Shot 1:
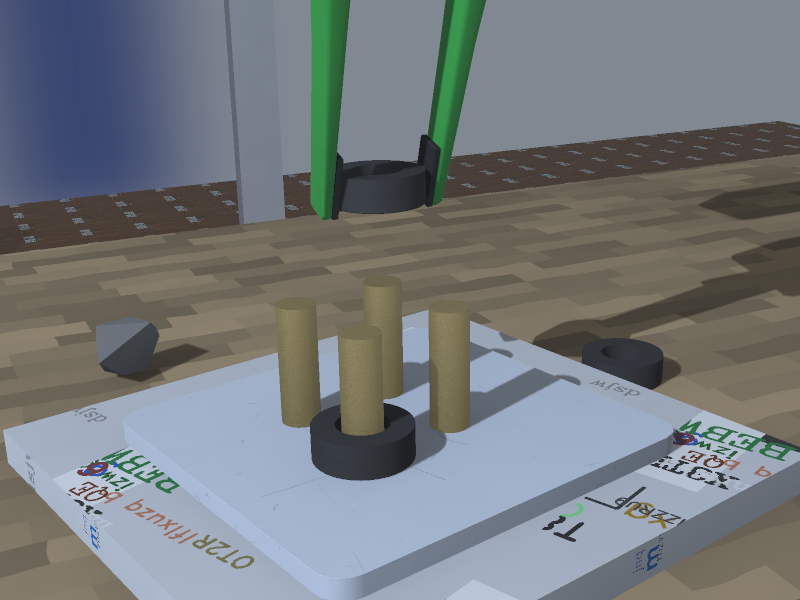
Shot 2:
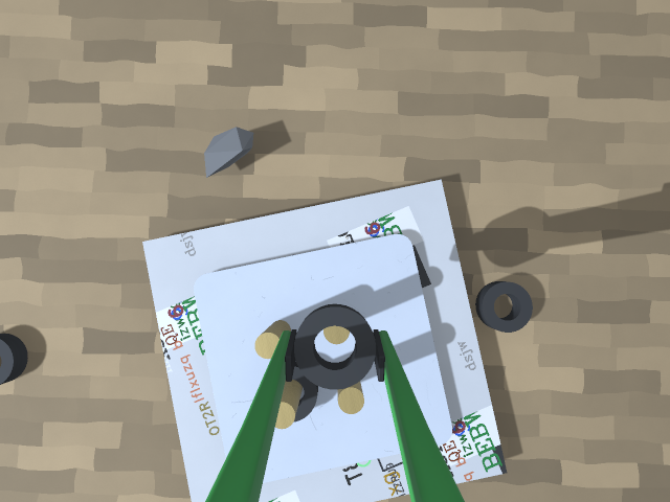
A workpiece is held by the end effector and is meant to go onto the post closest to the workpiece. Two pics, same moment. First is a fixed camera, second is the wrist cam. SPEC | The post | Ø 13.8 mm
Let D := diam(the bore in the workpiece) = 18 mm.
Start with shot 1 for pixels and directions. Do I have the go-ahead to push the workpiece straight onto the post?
Yes. It's lined up and straight, so slide it straight on.
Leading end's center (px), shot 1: (377, 202)
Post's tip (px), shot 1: (382, 281)
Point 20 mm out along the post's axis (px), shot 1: (380, 227)
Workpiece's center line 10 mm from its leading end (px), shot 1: (376, 174)
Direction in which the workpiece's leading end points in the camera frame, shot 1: [0.02, 0.95, 0.32]
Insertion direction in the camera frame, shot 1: [0.02, 0.95, 0.32]
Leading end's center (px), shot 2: (334, 342)
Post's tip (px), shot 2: (336, 331)
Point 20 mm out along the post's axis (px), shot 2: (336, 338)
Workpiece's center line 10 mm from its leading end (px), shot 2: (335, 347)
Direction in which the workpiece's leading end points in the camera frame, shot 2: [0.00, 0.04, 1.00]
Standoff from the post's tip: 28.8 mm
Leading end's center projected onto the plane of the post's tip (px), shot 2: (334, 330)
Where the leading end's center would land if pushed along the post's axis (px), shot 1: (379, 281)
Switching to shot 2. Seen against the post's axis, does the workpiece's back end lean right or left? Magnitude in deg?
0 degrees
